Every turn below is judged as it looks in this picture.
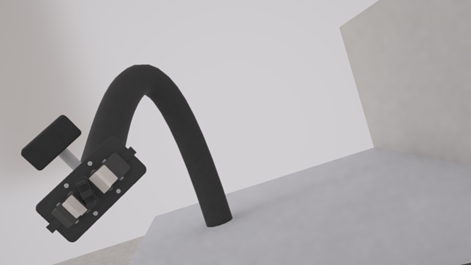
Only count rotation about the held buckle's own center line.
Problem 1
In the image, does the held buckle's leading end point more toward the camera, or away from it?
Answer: Toward

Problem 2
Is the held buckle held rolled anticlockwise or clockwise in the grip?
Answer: Clockwise

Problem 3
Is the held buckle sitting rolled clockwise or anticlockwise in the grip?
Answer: Clockwise
